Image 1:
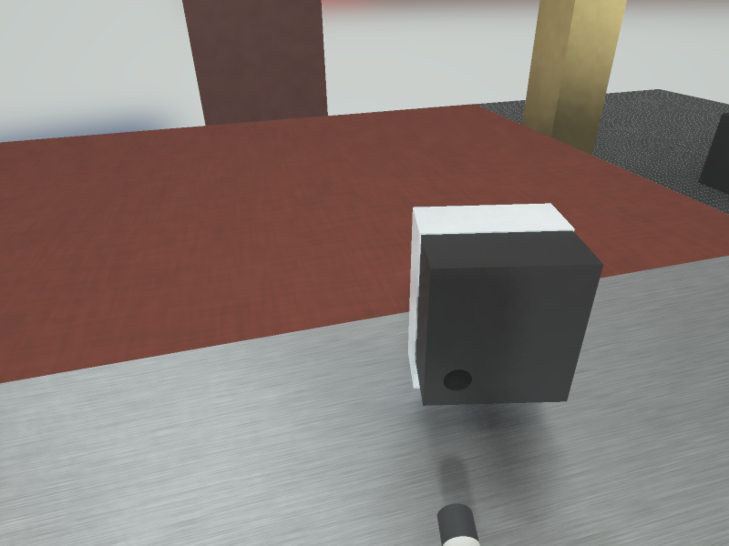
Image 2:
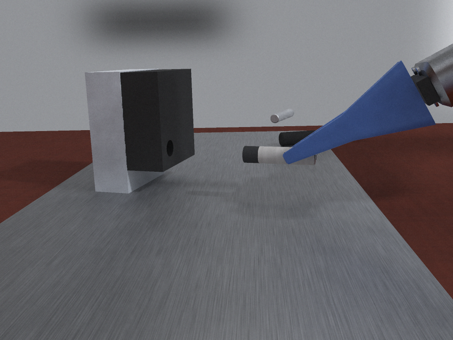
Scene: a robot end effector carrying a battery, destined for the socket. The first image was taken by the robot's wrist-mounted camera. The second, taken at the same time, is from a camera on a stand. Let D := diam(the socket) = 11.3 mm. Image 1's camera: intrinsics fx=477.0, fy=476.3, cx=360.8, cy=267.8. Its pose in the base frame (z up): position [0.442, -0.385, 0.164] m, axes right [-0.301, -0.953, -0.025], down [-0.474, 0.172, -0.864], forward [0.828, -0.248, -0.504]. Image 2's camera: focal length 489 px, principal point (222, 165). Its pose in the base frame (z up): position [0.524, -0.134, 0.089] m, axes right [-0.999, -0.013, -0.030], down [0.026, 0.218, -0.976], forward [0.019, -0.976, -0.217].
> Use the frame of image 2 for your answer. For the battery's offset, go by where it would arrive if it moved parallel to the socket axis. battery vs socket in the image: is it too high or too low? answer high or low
low

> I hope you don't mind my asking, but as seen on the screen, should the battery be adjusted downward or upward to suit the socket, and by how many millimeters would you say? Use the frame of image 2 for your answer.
Upward, 2.4 mm

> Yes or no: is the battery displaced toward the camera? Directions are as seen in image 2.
Yes

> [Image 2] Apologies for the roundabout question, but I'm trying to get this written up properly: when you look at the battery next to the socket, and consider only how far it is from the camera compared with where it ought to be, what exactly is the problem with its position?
It's too close to the camera

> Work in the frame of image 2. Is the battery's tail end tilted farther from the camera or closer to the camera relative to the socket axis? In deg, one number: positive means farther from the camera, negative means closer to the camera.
0

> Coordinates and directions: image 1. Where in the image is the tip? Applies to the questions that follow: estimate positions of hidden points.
(454, 513)

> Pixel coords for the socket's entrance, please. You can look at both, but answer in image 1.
(457, 380)

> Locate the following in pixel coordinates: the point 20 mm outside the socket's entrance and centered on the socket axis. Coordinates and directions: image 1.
(468, 419)

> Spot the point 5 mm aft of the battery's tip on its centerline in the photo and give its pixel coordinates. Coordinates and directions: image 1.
(457, 529)

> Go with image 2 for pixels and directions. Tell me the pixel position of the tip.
(244, 154)

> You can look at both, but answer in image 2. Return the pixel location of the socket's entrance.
(170, 148)

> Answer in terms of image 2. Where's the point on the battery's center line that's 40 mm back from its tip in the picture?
(308, 156)

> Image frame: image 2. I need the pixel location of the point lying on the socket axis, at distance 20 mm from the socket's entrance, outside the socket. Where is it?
(197, 149)

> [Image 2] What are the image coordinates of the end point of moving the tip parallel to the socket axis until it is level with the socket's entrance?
(163, 151)

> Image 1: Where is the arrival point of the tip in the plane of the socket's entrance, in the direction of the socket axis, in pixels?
(429, 381)
